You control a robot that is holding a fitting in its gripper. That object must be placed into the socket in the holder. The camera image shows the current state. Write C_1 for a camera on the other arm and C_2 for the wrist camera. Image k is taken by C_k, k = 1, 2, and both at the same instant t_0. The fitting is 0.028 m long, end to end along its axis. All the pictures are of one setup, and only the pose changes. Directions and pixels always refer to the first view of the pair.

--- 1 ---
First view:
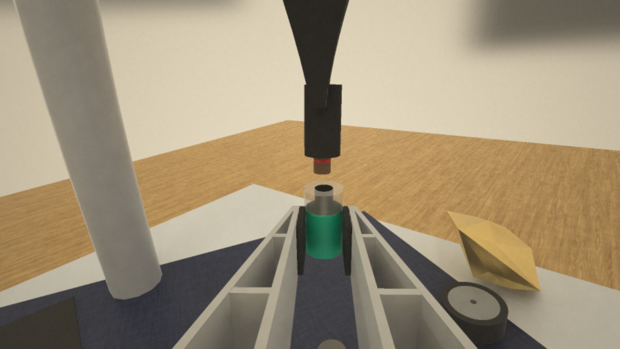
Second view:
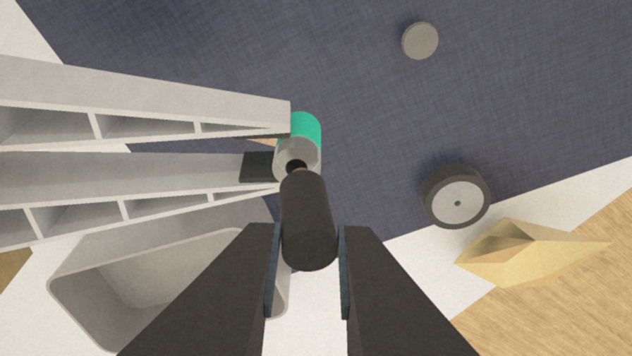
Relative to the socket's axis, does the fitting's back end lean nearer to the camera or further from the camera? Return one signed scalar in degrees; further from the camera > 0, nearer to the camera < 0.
6.3

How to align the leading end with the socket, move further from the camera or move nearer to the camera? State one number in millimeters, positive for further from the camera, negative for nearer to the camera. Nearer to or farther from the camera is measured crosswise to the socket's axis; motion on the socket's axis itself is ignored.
-1.5

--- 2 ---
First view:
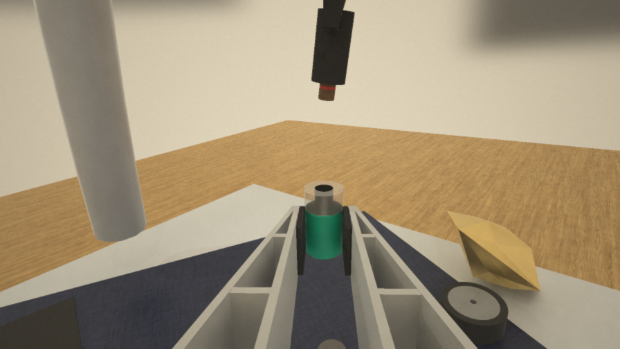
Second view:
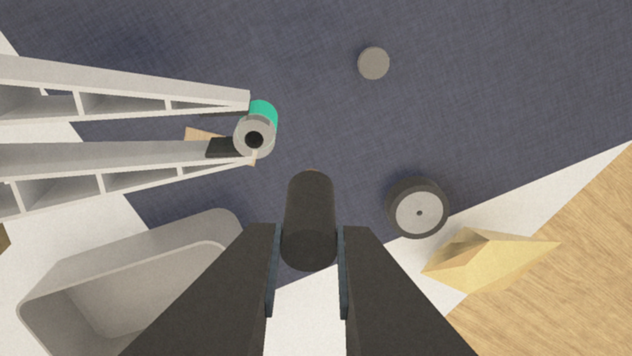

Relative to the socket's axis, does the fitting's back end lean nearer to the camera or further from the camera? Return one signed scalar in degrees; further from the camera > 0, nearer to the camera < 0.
-3.4

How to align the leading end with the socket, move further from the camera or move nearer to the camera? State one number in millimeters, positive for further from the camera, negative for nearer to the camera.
-17.4

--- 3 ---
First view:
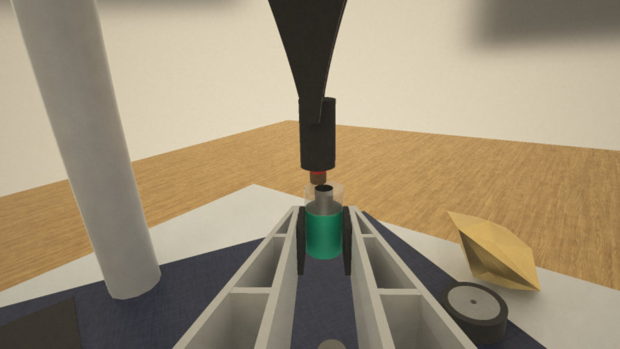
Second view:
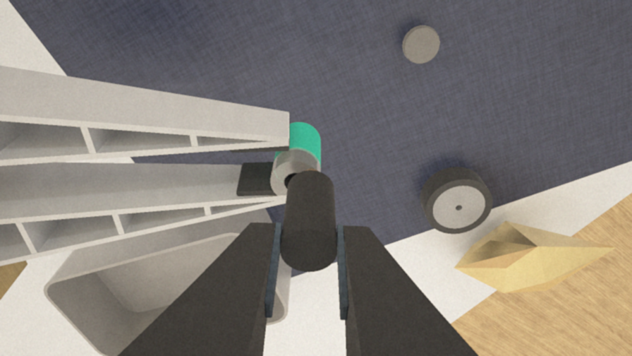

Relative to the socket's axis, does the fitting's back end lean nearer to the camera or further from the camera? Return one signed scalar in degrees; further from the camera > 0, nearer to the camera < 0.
0.0

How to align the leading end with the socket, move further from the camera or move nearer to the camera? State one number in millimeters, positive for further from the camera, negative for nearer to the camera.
-4.3

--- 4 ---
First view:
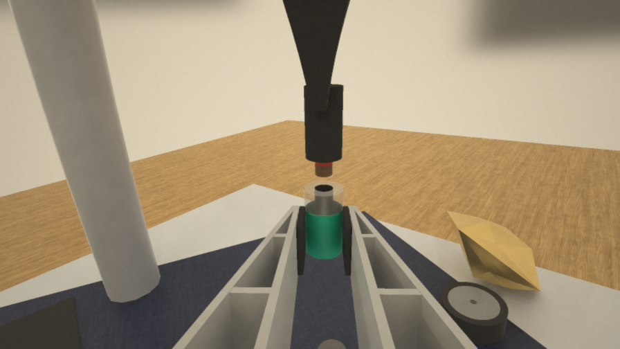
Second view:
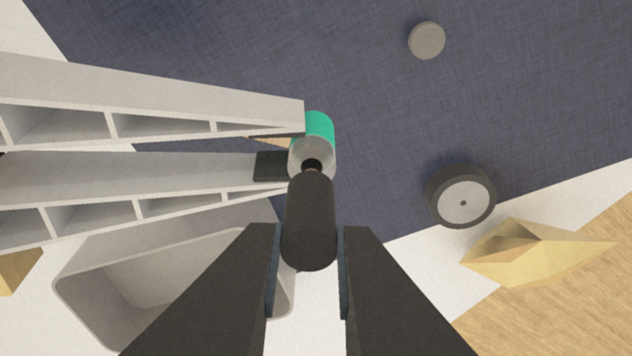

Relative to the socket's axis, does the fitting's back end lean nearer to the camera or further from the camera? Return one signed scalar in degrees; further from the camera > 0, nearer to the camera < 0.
0.0

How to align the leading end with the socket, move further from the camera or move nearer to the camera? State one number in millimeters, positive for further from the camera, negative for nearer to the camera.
0.0

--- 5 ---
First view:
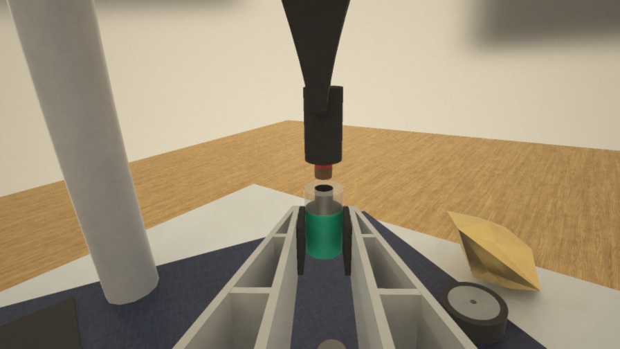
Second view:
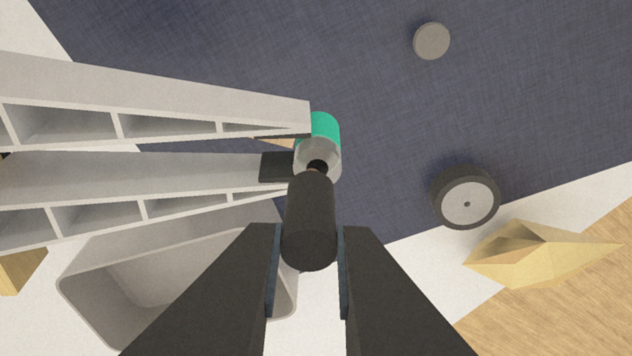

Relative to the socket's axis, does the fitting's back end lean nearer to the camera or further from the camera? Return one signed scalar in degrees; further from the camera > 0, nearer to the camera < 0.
0.4

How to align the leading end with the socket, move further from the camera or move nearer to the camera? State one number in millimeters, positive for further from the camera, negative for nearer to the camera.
1.5
